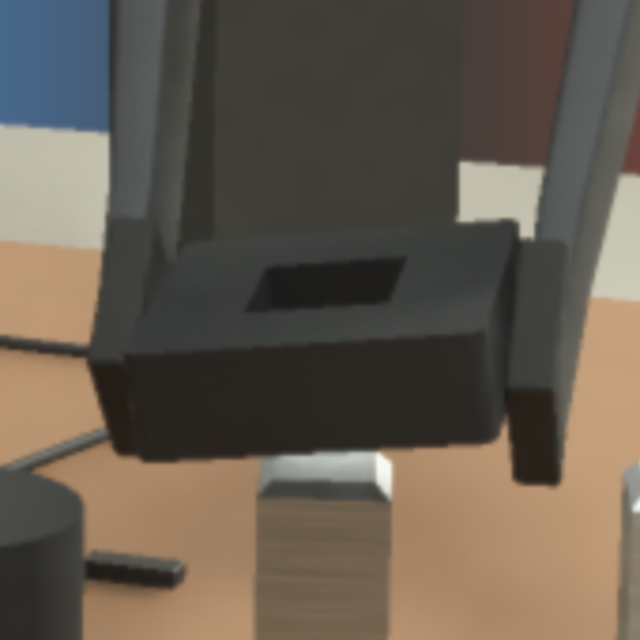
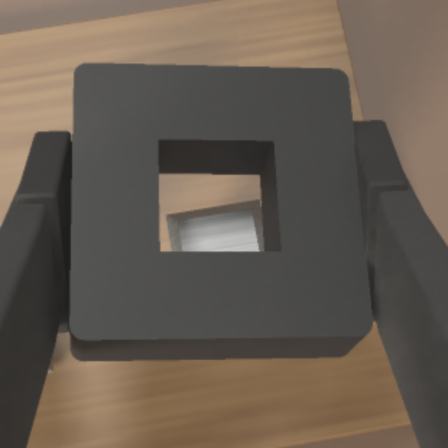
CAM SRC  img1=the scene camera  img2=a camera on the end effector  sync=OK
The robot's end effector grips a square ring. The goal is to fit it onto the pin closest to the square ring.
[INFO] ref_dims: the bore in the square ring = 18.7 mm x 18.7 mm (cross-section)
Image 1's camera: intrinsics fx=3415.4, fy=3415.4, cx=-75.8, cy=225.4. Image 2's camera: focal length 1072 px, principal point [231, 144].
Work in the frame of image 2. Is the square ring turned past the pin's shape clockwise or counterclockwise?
clockwise

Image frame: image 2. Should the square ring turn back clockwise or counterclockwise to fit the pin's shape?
counterclockwise

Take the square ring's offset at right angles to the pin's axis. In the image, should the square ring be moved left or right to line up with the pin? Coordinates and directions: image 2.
Right

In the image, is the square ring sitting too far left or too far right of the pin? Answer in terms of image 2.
Left

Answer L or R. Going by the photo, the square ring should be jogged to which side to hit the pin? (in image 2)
R

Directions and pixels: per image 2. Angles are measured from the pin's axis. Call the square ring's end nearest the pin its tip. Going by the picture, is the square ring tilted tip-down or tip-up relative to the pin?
tip-down

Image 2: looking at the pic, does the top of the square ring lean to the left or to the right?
right

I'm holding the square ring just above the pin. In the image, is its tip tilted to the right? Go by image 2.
No

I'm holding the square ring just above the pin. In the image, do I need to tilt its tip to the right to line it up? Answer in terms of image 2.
Yes

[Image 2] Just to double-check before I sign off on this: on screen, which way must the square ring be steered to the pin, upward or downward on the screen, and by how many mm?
Downward, 1.8 mm
